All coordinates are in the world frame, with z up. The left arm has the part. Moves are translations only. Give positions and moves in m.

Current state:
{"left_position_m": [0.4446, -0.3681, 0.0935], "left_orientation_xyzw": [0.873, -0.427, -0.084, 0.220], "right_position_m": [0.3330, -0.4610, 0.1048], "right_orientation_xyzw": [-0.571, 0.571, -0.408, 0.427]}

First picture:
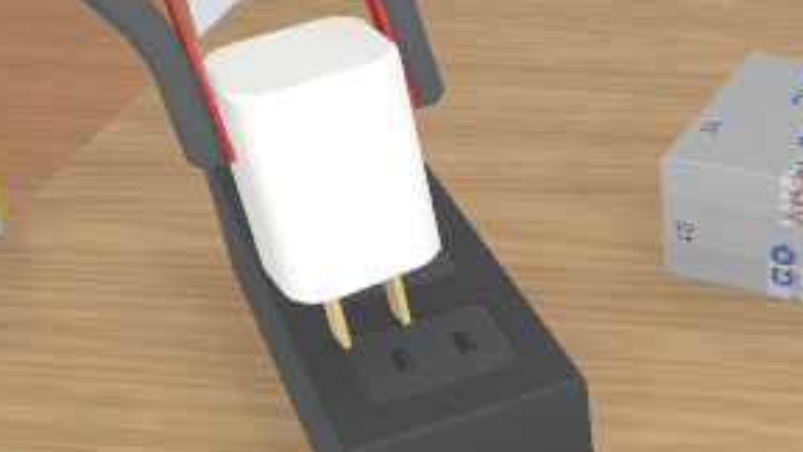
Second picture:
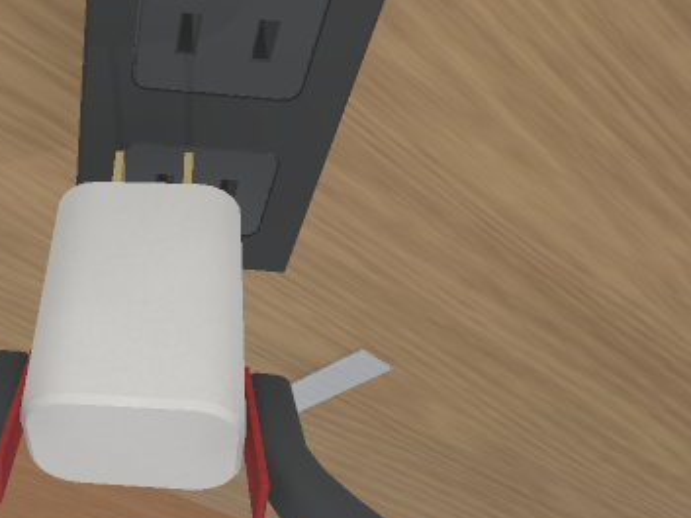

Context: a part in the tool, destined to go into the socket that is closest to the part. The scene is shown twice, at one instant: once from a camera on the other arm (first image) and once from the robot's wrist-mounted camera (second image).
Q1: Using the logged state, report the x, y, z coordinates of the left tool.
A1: [0.4446, -0.3681, 0.0935]

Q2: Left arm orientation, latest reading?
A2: [0.873, -0.427, -0.084, 0.220]

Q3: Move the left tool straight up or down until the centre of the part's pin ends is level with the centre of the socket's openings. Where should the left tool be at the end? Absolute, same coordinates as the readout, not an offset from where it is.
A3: [0.4446, -0.3681, 0.0912]
